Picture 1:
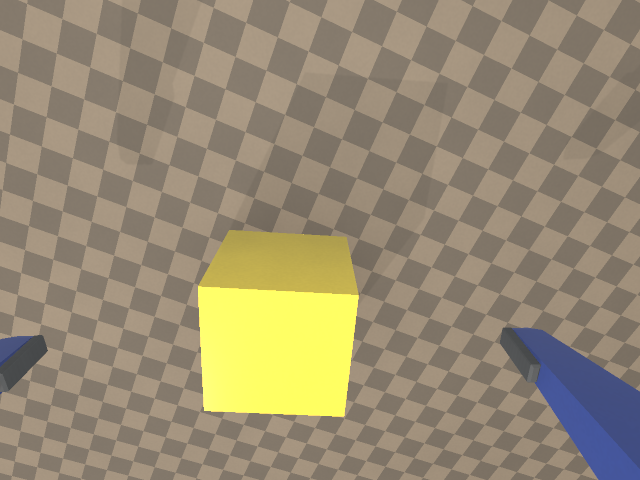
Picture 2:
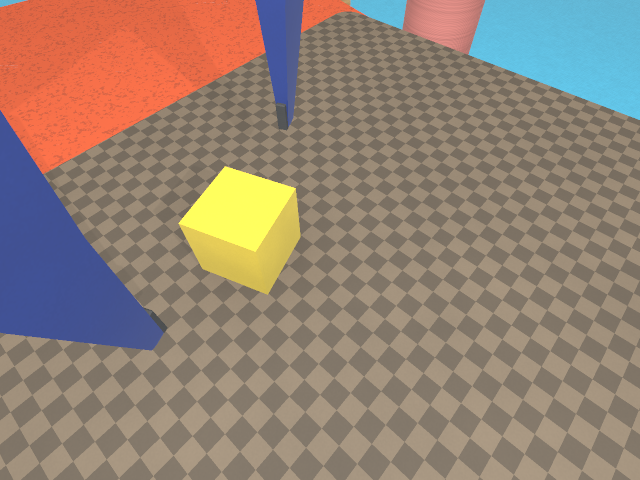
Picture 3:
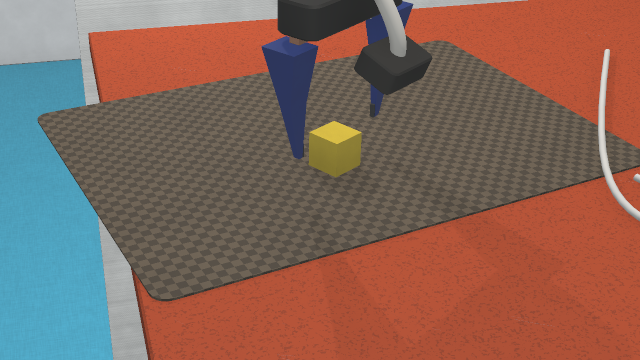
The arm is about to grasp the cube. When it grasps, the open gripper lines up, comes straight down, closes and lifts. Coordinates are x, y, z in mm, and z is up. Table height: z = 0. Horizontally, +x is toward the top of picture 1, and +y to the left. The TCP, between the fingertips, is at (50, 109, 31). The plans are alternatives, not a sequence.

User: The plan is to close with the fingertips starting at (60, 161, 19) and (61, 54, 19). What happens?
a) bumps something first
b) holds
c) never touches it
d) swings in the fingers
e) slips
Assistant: b

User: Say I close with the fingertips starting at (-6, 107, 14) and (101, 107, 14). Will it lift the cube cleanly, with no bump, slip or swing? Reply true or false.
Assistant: true

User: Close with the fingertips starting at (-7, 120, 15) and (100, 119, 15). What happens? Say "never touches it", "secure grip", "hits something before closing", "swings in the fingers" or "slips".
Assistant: secure grip

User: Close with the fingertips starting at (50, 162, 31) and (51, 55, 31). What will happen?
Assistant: It's held firmly, and lifts cleanly.

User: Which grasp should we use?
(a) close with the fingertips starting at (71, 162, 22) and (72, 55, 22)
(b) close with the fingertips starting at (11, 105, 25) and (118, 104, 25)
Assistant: (b)

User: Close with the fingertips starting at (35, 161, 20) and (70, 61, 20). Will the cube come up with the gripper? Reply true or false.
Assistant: true
